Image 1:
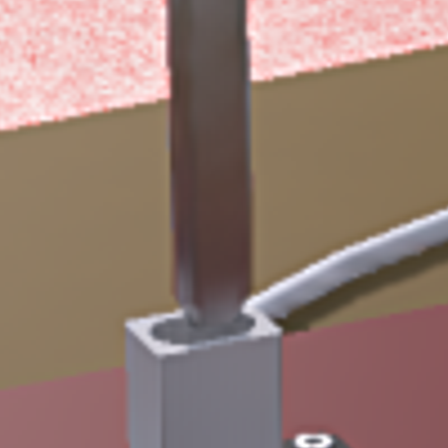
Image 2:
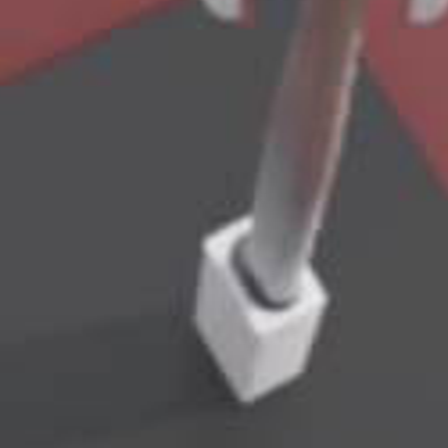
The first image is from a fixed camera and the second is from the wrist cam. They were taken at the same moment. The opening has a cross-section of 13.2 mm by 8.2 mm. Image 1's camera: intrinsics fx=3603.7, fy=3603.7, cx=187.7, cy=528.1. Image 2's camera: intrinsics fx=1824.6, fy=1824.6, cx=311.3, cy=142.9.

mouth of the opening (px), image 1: (202, 327)
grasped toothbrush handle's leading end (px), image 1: (214, 321)
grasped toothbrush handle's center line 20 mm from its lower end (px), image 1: (210, 163)
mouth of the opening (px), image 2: (264, 270)
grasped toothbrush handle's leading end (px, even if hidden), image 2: (270, 278)
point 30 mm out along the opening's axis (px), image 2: (281, 198)
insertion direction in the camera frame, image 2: [-0.09, 0.37, 0.92]
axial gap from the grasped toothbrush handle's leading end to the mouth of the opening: 0.5 mm
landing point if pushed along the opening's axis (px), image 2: (269, 279)
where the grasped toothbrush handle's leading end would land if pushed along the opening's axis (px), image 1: (214, 325)

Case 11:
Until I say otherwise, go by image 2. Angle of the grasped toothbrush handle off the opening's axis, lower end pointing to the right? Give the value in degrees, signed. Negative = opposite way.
0

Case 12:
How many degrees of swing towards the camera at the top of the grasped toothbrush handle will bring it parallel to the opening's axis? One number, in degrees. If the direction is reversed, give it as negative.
0

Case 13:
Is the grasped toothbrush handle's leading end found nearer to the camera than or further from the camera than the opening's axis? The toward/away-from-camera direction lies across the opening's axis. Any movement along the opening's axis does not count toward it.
nearer

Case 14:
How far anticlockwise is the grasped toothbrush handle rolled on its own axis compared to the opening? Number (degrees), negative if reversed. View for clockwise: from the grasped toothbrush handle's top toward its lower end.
0

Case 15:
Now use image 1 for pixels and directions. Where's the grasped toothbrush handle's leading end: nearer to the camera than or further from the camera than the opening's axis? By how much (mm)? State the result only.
0.5 mm further

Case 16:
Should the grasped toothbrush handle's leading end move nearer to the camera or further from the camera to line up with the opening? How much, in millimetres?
0.5 mm nearer
